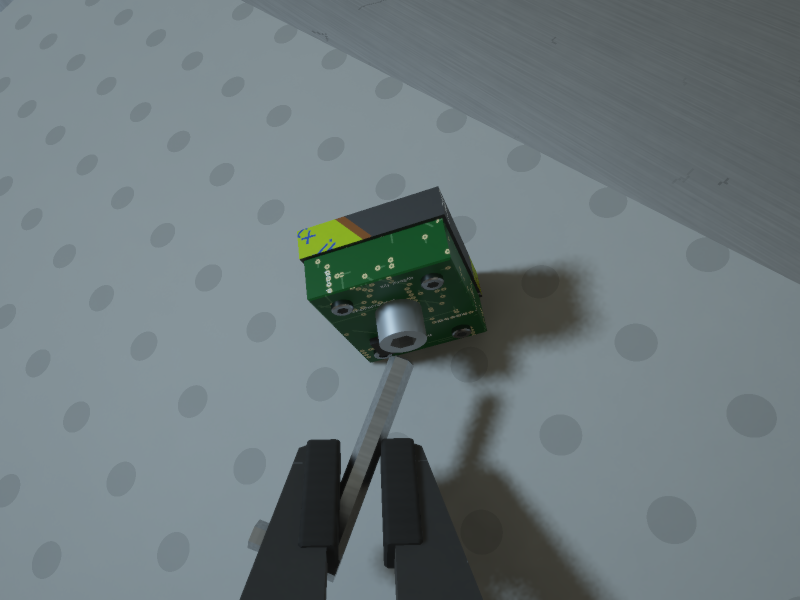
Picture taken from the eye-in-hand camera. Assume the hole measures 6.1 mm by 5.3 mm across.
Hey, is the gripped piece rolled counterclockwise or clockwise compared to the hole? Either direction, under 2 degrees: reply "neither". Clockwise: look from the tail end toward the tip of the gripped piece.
clockwise
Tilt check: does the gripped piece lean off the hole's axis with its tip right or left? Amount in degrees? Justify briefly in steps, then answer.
Tip at x=402, y=359
30 mm back along its center line: x=349, y=497
If it were straight, that would be at x=425, y=502
The difference has a component of 75.1 px left
At about 5.15 px/mm, that's 75.1 / 5.15 = 14.6 mm
Its tail end leans asin(14.6 / 30) = 29° that way, so its tip points right
So: right, 29 degrees
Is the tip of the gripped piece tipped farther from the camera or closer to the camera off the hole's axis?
closer
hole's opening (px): x=403, y=342
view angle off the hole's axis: 65 degrees
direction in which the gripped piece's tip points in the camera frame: [0.35, -0.88, 0.32]
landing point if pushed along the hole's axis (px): x=399, y=343
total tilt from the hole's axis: 30 degrees
